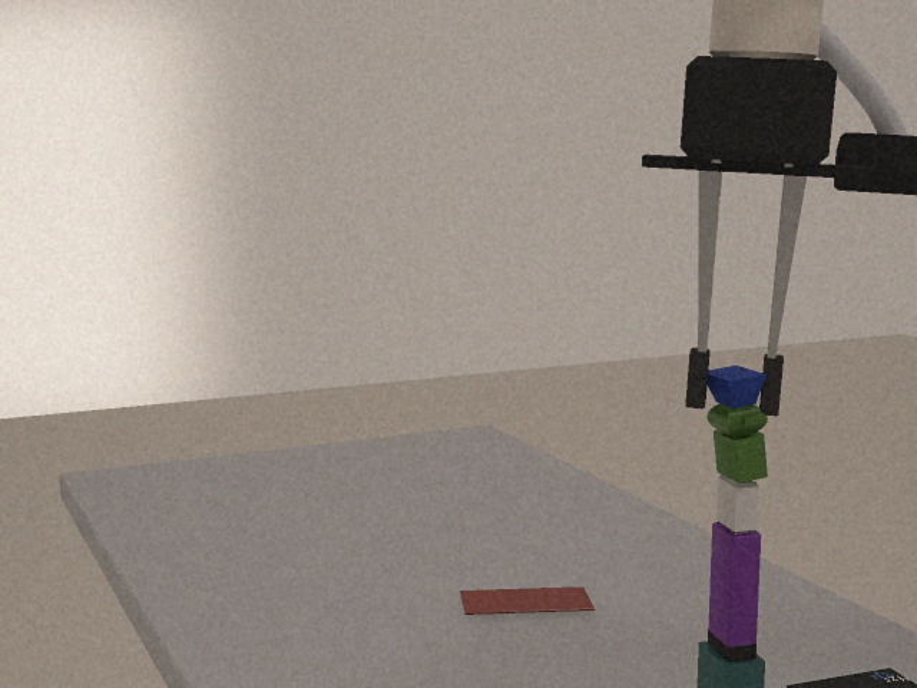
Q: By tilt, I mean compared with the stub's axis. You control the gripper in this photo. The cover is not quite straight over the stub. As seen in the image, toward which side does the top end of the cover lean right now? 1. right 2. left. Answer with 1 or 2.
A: 2
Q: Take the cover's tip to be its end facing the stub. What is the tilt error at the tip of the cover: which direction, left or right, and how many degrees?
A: Right, 7°
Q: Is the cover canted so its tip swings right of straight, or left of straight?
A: Right
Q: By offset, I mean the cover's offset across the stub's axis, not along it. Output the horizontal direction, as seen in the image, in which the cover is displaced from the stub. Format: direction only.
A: right
